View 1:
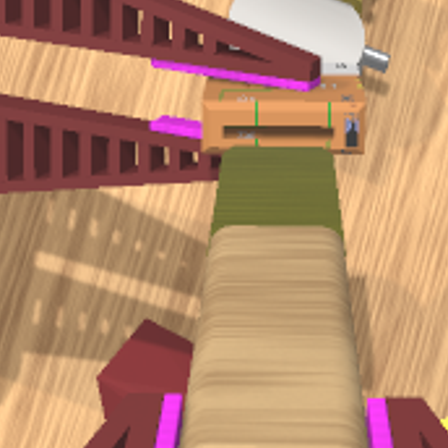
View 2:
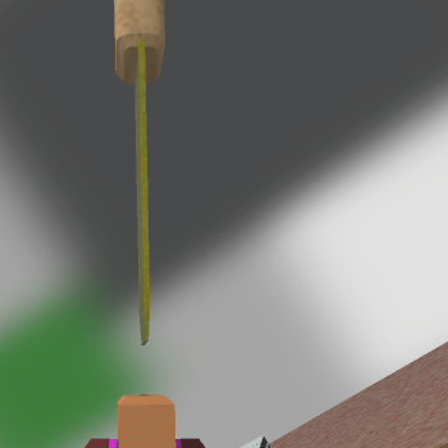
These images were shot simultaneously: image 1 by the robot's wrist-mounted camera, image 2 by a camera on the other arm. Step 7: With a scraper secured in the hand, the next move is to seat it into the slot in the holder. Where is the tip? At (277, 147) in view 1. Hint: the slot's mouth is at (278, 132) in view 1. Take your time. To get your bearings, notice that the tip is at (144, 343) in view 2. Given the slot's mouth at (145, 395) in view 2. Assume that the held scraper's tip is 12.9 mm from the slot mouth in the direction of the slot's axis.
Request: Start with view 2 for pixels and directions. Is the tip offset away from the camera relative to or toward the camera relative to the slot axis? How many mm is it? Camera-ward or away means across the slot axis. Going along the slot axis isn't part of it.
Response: 0 mm

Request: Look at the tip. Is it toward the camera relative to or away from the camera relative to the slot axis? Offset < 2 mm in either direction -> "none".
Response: none

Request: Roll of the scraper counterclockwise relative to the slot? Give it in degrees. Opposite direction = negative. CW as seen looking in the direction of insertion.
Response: 0

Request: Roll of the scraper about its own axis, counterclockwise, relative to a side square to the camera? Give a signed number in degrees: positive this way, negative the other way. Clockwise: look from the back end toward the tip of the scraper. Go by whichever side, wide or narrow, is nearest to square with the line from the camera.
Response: 3
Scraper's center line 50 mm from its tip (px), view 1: (277, 219)
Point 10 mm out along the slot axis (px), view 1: (278, 144)
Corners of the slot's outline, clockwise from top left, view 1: (222, 125), (334, 126), (333, 140), (222, 139)
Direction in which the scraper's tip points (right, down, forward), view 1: [0.02, -0.36, 0.93]
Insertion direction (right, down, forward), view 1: [0.02, -0.36, 0.93]
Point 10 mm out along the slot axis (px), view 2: (145, 354)
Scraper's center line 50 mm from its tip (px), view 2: (140, 141)
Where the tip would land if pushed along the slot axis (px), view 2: (145, 395)
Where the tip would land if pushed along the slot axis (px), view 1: (278, 132)
